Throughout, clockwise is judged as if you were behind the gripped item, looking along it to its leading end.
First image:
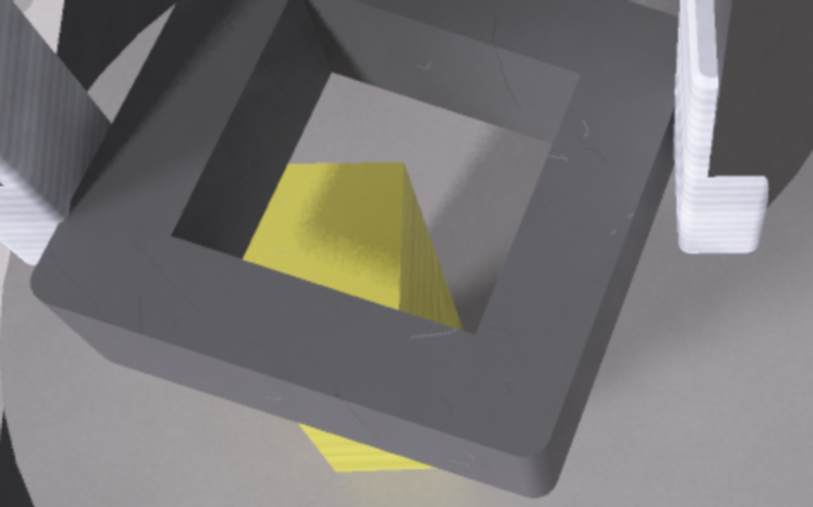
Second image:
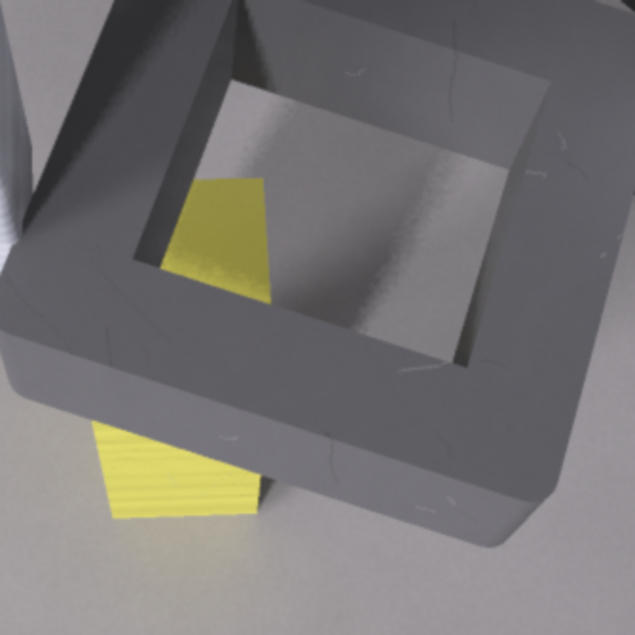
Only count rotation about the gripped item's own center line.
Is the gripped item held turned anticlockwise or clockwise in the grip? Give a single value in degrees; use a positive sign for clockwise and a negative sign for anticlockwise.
20.4
